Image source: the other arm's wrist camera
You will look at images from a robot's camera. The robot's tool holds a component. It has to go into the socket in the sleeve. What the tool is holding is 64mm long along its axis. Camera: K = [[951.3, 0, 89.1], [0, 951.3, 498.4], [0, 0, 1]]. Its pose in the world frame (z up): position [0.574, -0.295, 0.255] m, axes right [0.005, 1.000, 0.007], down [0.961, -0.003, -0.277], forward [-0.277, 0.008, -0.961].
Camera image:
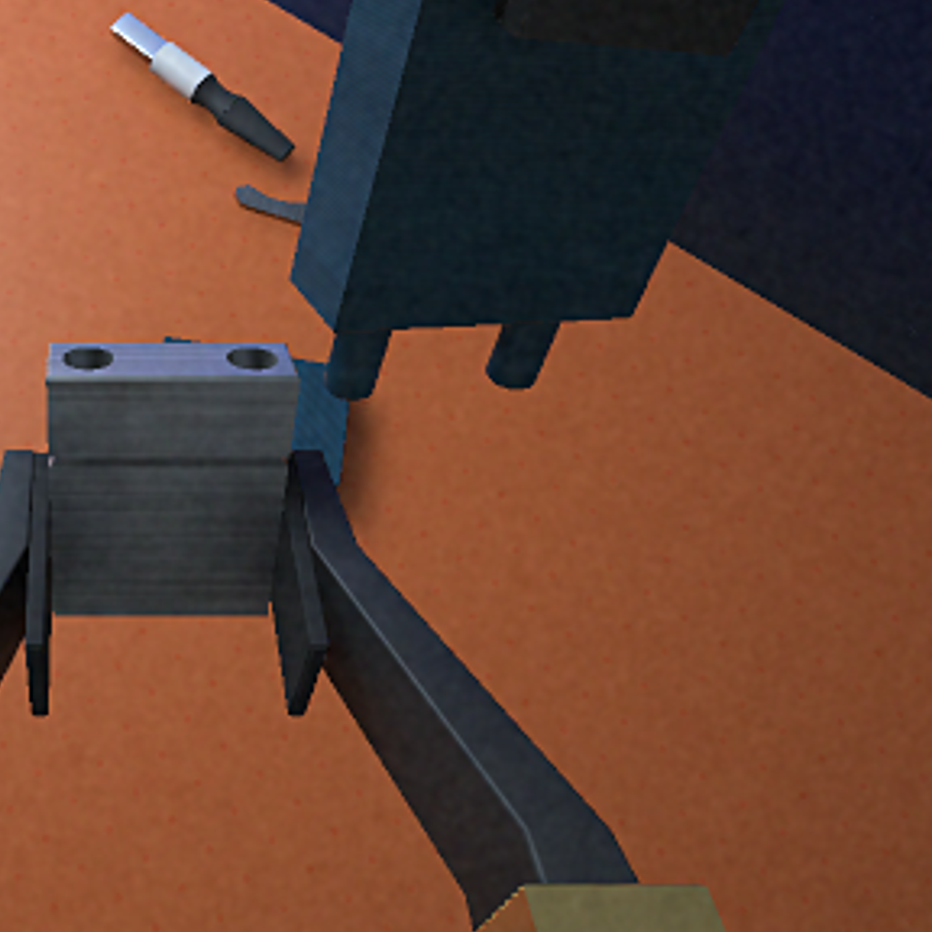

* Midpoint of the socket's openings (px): [170, 358]
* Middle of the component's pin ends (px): [429, 385]
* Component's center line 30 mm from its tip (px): [526, 110]
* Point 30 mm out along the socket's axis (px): [183, 102]
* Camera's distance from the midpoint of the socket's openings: 12.0 cm
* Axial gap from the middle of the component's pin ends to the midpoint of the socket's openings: 2 mm
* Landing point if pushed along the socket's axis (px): [424, 404]
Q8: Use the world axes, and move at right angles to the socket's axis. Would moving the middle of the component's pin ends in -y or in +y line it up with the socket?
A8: -y
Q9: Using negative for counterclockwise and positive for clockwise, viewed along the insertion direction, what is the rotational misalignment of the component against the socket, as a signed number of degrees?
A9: -13.3°
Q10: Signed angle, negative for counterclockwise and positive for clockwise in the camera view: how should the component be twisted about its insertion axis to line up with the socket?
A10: 13.3°
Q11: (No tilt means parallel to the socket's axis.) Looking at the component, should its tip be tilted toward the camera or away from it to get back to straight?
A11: toward
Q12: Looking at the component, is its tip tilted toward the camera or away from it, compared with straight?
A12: away
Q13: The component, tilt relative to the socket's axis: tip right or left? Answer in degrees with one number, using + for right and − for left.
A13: -5.4
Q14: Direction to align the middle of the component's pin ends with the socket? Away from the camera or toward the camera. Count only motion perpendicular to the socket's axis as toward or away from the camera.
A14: Away
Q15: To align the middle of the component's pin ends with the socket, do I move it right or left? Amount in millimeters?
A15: Left, 30 mm
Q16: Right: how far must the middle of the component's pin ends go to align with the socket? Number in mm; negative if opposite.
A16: -30
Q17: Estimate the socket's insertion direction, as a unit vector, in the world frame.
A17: [0.64, 0.00, -0.77]
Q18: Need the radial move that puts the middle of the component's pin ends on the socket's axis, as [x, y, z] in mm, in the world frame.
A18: [-9.3, -28.1, -7.8]
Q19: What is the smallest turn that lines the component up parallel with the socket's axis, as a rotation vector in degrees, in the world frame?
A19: [3, -5, 3]
